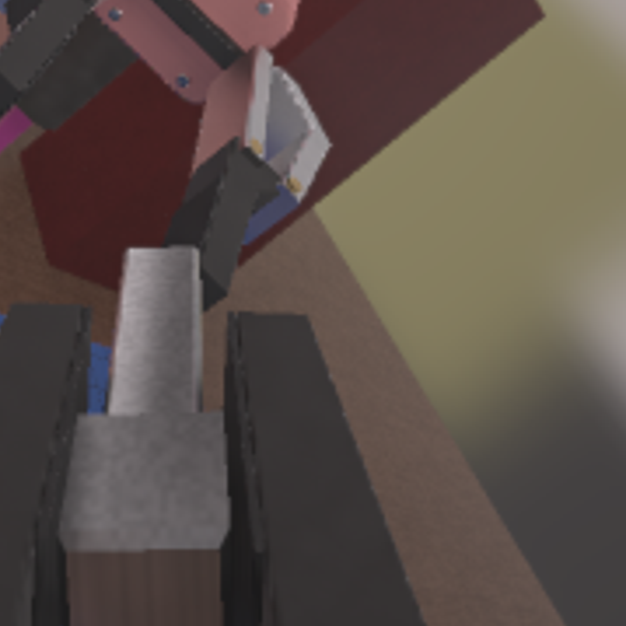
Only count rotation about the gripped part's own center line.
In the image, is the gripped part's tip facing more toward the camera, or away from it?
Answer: away
